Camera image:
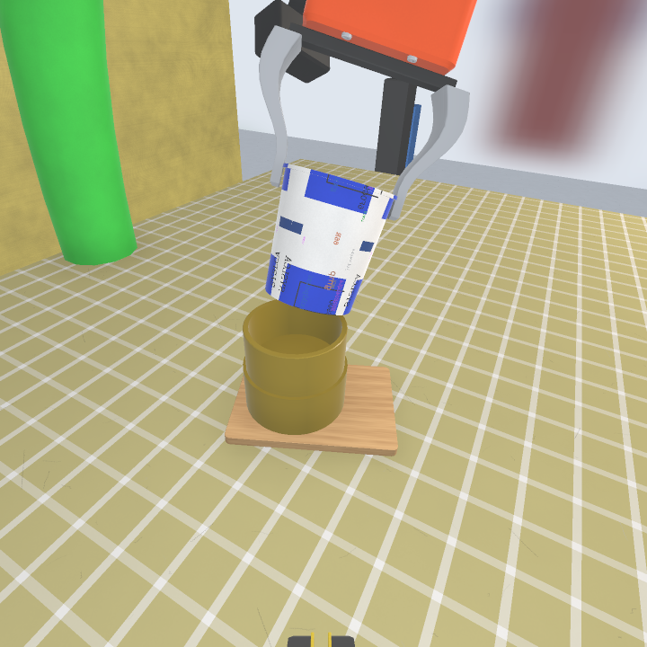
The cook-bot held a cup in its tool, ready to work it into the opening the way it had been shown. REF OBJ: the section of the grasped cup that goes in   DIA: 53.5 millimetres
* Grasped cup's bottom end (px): (308, 298)
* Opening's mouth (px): (295, 324)
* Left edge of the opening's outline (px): (248, 324)
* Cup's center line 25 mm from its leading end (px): (319, 258)
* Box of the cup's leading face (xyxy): [265, 283, 350, 315]
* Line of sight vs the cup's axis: 75.7°
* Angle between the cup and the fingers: 0.0°
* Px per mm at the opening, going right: 1.7
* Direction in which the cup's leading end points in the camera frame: [-0.27, 0.92, 0.29]
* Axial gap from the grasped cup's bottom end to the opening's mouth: 10.1 mm
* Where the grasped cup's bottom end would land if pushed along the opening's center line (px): (307, 312)
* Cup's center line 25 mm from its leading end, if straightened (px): (308, 261)
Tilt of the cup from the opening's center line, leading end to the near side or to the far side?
Near side
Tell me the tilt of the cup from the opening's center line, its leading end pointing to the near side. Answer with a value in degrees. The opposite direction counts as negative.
16.9
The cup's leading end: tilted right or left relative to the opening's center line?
Left
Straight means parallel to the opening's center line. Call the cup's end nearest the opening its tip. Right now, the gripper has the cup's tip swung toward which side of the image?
Left
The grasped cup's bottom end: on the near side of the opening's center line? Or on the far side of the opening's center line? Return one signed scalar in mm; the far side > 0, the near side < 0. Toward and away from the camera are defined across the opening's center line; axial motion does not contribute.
13.0
